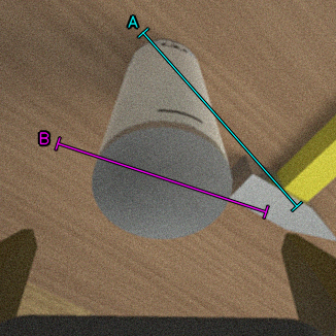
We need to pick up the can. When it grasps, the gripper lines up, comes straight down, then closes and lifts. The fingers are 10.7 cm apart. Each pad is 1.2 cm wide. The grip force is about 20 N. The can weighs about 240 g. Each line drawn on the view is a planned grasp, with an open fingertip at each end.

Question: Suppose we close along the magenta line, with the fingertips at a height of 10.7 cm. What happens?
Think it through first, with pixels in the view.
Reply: Open fingertips: [57, 143] and [265, 212]
Way in: clear.
The fingers overlap it by 2.7 cm from their tips.
Width at the pads: 5.2 cm
Once gripped, the pads press on it about 10° from head-on.
Weight: about 240 g
Center of mass: [163, 114], 1.4 cm horizontally from the middle of where it's gripped
The pads can hold that.
Answer: It's held firmly, and lifts cleanly.
